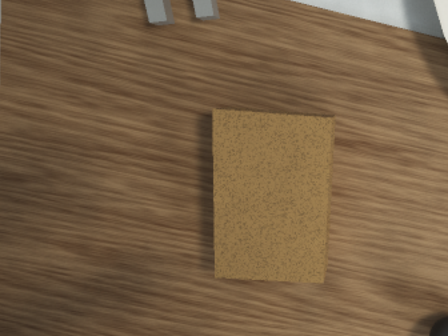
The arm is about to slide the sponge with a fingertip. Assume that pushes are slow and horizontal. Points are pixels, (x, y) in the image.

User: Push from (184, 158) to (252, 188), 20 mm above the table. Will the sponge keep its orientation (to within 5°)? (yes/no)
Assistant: yes
